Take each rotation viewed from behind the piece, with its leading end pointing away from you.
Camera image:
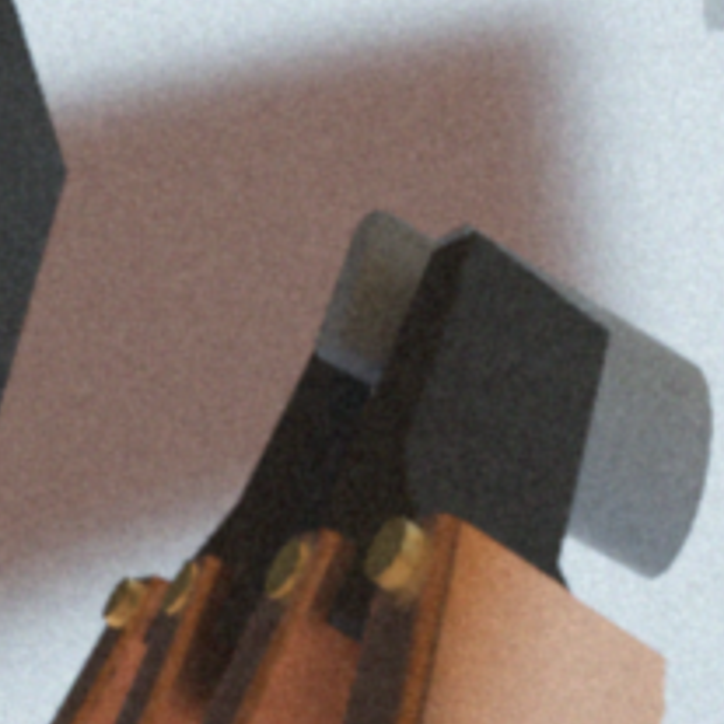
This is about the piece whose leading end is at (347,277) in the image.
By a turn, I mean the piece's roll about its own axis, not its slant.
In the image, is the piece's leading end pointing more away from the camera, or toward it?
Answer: Toward
